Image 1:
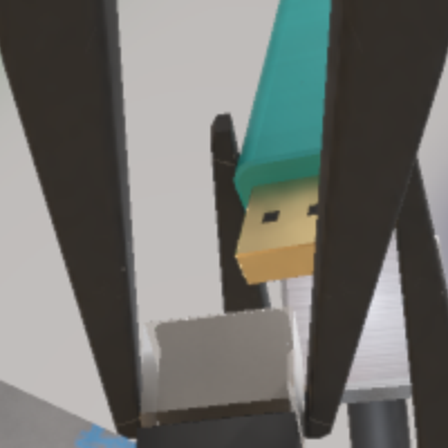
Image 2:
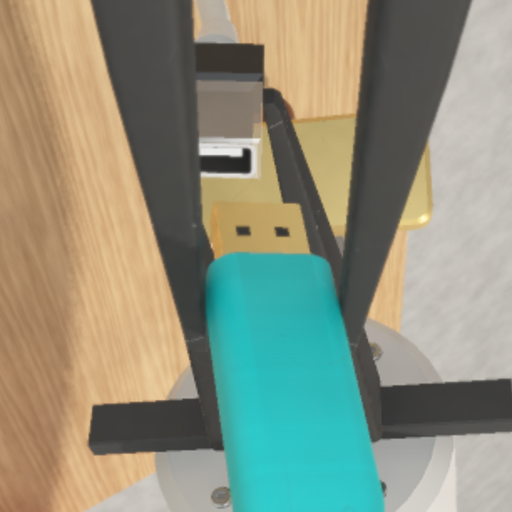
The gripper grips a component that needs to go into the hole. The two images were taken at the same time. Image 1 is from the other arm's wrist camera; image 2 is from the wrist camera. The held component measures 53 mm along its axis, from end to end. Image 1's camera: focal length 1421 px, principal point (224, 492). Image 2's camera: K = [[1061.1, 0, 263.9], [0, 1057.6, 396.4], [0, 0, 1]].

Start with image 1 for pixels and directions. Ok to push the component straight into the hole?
No. Tilt the component's tail end 9° left, pivoting on its leading end. Roll it 10° counterclockwise, as seen from its tail end. Shift the component 7.2 mm left and 0.6 mm toward the camera. Then guide it straight in.
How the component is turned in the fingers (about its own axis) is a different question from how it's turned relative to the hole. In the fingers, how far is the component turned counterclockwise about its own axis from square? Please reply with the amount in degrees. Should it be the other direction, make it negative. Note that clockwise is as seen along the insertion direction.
-10
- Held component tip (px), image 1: (292, 263)
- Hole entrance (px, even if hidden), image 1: (224, 338)
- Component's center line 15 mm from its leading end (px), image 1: (310, 175)
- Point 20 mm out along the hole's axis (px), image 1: (226, 213)
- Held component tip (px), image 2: (254, 213)
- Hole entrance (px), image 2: (208, 159)
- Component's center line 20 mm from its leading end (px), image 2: (274, 325)
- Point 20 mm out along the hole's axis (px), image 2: (200, 262)
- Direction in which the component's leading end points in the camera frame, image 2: [-0.14, -0.81, 0.57]
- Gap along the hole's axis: 12.3 mm
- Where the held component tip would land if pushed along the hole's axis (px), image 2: (256, 152)
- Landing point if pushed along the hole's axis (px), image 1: (294, 342)
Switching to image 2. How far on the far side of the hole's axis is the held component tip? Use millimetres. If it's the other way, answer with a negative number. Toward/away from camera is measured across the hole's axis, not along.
-2.1
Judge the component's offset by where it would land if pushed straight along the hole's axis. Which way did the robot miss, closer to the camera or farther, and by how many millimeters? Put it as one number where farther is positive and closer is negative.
-2.1 mm
